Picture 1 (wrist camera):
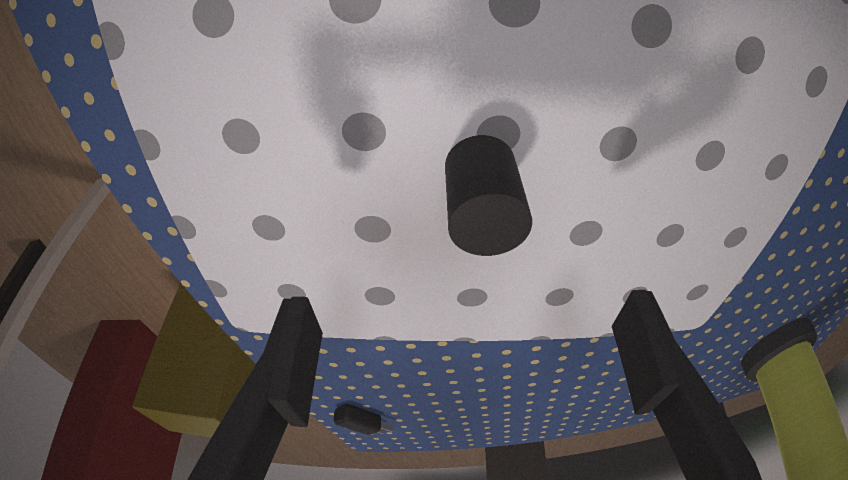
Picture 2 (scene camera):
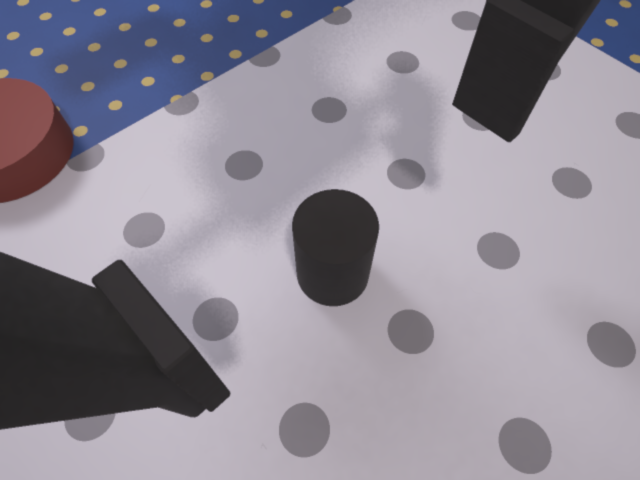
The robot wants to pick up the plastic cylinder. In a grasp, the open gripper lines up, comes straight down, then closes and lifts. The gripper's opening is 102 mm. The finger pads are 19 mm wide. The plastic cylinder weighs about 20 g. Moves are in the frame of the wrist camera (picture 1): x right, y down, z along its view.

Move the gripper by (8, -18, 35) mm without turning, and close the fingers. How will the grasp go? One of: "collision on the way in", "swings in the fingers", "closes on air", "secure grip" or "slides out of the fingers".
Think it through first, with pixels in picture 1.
Open fingertips: (356, 255) and (600, 251)
Their height above the table: 23 mm
Way in: clear.
Between the pads: nothing. They close 3 mm to the side of it.
Answer: closes on air

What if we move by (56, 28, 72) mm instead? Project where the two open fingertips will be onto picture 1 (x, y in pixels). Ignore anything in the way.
(465, 344) and (645, 333)

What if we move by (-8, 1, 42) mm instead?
(324, 300) and (560, 297)
